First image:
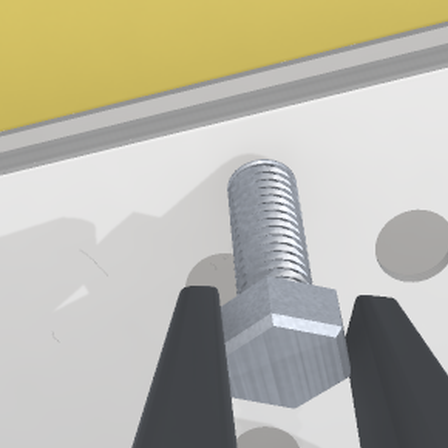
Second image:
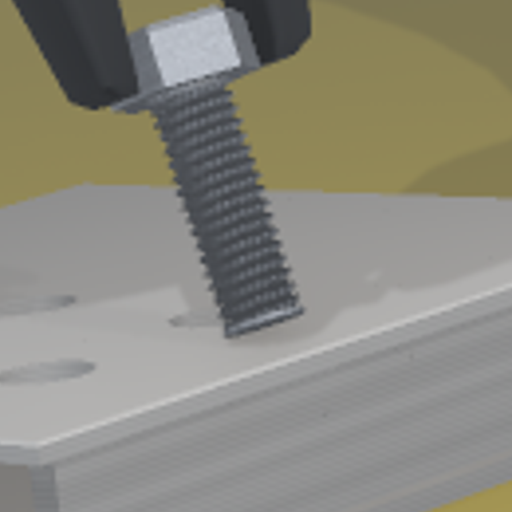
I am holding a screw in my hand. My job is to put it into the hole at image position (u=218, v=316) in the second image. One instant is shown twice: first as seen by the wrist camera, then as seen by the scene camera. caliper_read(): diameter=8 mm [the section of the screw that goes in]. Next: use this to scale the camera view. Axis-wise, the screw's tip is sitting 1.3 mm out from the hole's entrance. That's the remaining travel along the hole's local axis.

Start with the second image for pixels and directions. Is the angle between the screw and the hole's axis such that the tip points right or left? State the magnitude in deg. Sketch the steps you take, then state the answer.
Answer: Tip at (265, 325)
20 mm back along its center line: (195, 113)
If it were straight, that would be at (238, 104)
The difference has a component of 43.9 px left
At about 11.34 px/mm, that's 43.9 / 11.34 = 3.9 mm
Its tail end leans asin(3.9 / 20) = 11° that way, so its tip points right
Final answer: right, 11 deg
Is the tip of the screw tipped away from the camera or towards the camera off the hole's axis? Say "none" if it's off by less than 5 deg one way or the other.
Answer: towards
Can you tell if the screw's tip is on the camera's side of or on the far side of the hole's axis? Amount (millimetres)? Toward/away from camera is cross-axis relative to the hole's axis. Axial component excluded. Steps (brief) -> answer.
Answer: The second image: tip at (265, 325), hole at (218, 316)
The first image: tip at (261, 184), hole at (223, 288)
Let g be the gap along the axis, d the offset away from the second image's camera, and s the offset to the right in the second image
s ≈ 4.1 mm
In the second image it looks -1.3 mm out along the axis: 0.98 g + 0.19 d = -1.3
In the first image it looks 5.5 mm across the axis (right is positive): -0.64 d - 0.77 s = 5.5
Solving: g = 1.3 mm, d = -13.5 mm
Final answer: camera's side, 13.5 mm
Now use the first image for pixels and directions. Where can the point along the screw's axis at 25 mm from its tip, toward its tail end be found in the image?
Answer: (281, 345)
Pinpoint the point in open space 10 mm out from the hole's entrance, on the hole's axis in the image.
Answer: (228, 326)
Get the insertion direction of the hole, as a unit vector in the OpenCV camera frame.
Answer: [0.05, -0.48, 0.88]
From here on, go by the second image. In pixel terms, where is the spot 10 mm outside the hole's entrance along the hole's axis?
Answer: (205, 209)
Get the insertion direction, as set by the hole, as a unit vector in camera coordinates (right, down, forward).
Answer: [0.14, 0.97, 0.17]
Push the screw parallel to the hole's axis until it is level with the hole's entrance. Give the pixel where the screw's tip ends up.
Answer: (266, 339)
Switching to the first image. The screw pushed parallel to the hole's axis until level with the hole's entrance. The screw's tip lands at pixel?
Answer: (260, 180)
